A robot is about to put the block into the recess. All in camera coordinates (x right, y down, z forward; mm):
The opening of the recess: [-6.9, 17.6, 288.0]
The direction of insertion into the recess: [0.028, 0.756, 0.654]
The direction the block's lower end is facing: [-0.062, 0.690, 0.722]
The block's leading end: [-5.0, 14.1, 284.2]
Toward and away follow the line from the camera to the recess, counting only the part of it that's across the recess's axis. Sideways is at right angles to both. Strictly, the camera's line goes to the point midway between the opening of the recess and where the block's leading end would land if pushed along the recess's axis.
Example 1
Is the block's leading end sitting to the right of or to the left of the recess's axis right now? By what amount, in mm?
Right, 1.9 mm
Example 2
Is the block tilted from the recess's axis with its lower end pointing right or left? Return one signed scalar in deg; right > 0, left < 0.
-5
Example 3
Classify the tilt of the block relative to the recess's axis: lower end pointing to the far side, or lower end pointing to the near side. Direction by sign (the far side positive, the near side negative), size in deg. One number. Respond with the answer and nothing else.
6
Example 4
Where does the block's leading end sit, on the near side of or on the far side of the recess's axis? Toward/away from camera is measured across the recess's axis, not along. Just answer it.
Near side
